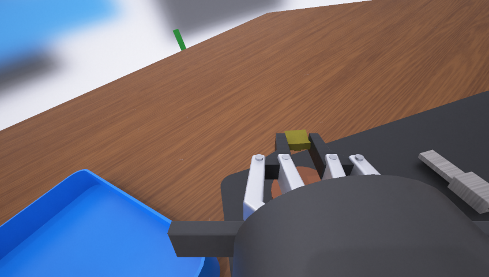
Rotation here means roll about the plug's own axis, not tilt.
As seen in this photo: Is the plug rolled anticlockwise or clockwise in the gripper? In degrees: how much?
anticlockwise, 8.4 deg
